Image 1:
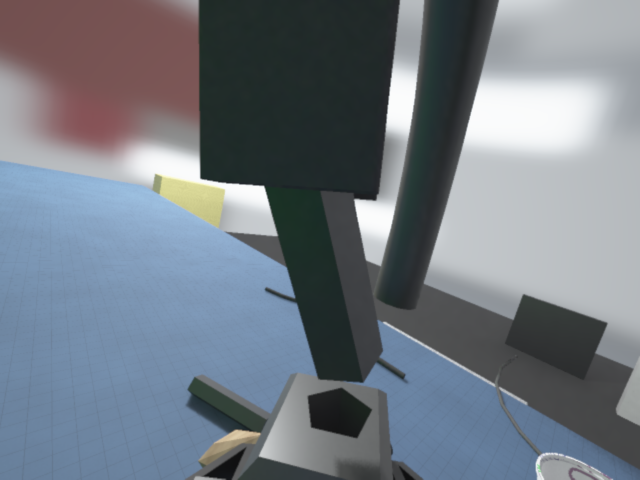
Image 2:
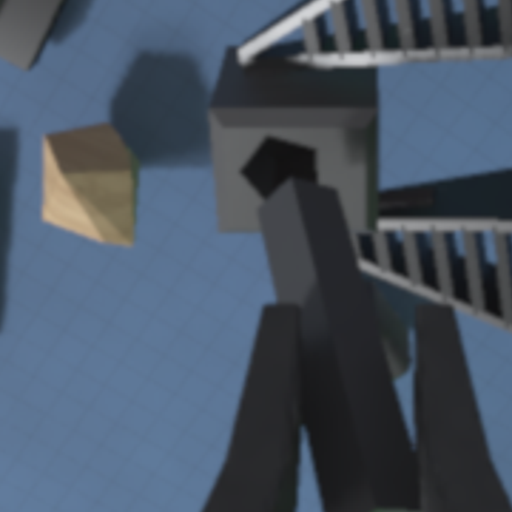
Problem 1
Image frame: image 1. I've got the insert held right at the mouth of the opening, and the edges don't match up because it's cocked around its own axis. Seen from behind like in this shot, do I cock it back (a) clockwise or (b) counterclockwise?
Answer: b
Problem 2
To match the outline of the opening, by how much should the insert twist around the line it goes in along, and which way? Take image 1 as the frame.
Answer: Anticlockwise, 7.8°.
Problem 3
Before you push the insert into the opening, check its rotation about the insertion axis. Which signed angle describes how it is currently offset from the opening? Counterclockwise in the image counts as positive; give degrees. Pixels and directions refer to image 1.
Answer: -7.8°
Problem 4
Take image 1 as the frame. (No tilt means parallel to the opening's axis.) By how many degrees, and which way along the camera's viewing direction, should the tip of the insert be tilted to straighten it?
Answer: 12.2° toward the camera
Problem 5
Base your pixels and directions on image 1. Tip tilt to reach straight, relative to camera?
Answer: 12.2° toward the camera.
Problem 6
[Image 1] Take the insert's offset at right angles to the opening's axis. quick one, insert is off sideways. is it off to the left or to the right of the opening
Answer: to the right
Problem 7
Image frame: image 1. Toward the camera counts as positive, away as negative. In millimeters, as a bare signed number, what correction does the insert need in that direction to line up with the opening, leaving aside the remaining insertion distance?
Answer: -3.7
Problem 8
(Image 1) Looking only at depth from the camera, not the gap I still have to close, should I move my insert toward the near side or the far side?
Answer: Toward the far side.
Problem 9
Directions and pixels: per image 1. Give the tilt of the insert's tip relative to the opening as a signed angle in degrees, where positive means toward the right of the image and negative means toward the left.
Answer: +15.9°
